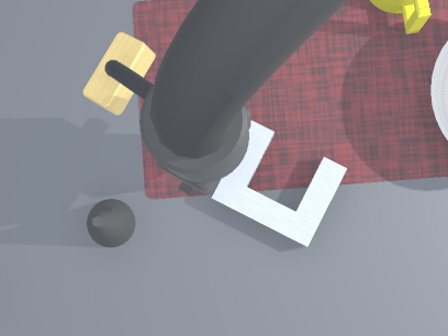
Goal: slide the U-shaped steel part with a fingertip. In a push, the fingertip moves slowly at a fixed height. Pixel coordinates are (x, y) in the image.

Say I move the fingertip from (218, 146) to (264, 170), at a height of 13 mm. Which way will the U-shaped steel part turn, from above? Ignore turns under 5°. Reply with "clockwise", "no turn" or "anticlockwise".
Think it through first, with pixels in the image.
In the image, it goes mostly right.
The center of mass is at (275, 190).
The push's line passes above the center of mass.
Pushing right, above the center of mass, turns it clockwise.
Answer: clockwise
